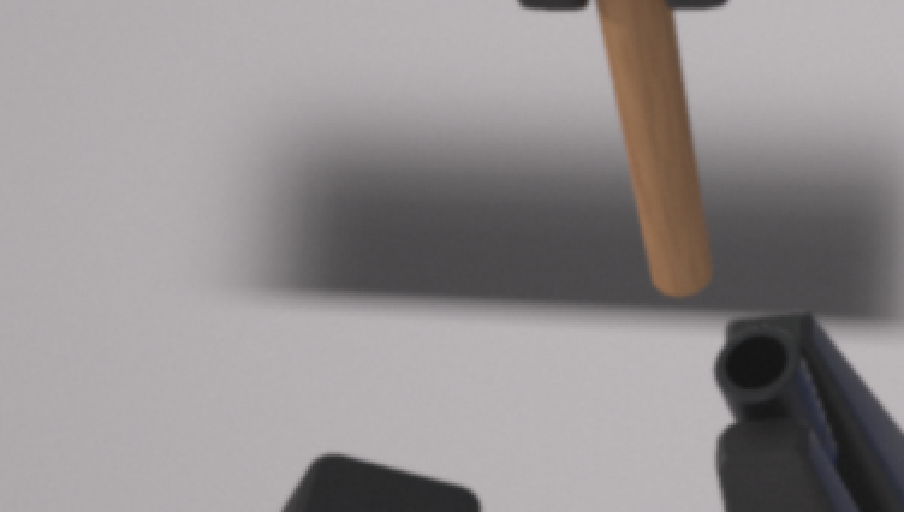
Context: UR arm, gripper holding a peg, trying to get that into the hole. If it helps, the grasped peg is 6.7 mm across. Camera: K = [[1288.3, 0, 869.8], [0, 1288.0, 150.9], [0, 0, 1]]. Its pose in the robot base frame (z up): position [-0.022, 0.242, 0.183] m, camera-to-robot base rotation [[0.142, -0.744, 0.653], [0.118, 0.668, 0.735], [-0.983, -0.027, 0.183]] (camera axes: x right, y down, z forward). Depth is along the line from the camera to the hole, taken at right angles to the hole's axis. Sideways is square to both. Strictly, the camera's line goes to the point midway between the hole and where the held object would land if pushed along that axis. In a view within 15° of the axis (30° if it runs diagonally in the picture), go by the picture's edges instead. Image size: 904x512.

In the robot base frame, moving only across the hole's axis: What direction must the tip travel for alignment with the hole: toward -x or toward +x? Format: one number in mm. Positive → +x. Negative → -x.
-0.8
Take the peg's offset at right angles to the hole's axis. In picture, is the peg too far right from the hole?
No
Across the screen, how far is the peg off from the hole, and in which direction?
3.6 mm to the left
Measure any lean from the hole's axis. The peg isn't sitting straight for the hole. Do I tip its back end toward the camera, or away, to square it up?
Away
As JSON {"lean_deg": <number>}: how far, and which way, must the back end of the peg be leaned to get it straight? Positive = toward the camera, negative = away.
{"lean_deg": -4}
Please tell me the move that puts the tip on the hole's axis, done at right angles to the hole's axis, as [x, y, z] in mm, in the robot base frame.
[-0.8, -0.2, -4.7]
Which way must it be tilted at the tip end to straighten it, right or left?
right
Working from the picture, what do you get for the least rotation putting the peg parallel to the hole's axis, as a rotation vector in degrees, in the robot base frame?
[-10, 0, -1]
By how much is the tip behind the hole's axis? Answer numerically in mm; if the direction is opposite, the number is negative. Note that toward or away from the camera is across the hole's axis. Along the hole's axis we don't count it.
3.2
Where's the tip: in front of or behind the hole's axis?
Behind
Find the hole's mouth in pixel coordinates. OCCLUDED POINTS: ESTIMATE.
(756,361)
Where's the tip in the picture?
(682,272)
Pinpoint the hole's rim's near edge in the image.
(767,386)
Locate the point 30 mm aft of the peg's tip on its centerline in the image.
(648,79)
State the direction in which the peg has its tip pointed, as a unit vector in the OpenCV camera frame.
[0.00, 0.68, 0.74]
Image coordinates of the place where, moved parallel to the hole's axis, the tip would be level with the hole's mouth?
(720,355)
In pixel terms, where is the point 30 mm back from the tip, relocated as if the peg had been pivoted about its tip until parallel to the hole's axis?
(595,82)
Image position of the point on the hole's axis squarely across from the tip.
(720,278)
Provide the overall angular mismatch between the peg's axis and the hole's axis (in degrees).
10°
